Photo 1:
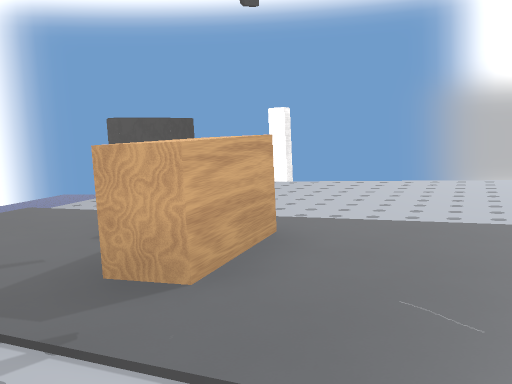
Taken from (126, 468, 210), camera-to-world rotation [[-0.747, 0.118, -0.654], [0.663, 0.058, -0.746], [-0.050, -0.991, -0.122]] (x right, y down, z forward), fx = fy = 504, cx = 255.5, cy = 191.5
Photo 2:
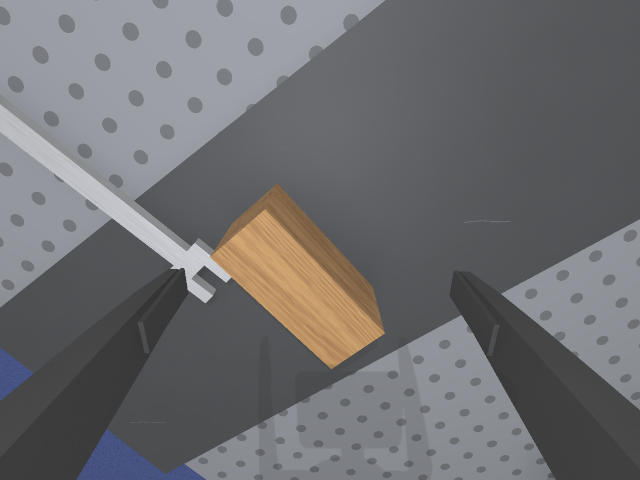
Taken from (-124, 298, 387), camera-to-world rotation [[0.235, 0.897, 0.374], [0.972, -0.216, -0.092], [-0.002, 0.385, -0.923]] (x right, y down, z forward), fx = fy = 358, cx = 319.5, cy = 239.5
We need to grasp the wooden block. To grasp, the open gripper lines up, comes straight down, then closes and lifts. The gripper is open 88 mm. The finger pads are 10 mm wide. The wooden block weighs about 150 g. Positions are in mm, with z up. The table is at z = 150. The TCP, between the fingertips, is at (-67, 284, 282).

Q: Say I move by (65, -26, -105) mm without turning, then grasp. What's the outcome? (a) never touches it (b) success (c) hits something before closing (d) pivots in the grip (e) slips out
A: c

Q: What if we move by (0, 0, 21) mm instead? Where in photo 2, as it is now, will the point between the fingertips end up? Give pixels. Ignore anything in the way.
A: (318, 319)

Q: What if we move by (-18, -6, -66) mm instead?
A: (298, 186)

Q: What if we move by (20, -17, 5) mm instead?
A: (284, 349)

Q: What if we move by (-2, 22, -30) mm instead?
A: (372, 229)

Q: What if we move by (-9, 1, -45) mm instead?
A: (316, 212)

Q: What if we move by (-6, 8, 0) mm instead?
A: (340, 261)

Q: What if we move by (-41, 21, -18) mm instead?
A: (350, 137)

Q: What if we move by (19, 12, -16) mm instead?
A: (359, 297)
